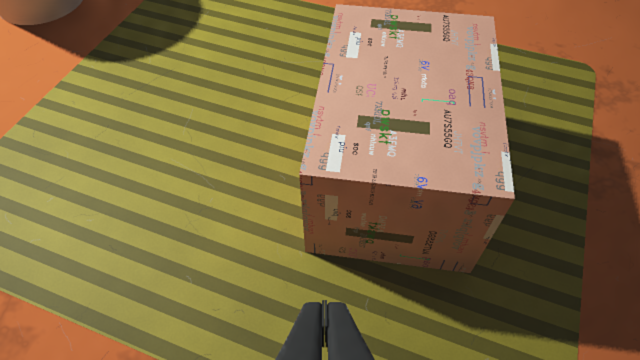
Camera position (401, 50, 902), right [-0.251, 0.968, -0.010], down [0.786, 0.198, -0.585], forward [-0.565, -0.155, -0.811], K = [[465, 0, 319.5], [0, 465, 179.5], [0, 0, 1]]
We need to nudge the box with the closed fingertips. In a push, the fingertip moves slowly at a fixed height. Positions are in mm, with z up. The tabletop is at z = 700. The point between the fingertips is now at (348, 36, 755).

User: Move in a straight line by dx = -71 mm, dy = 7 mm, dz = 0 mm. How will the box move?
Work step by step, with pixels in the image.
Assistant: The push goes from (324, 310) to (384, 151).
In the image, it goes mostly up.
The center of mass is at (400, 133). Projected to the push's height, it's at (407, 98).
The push's line passes through the center of mass.
Pushing up, through the center of mass, slides it with almost no turn.
Answer: It slides along with almost no turn.
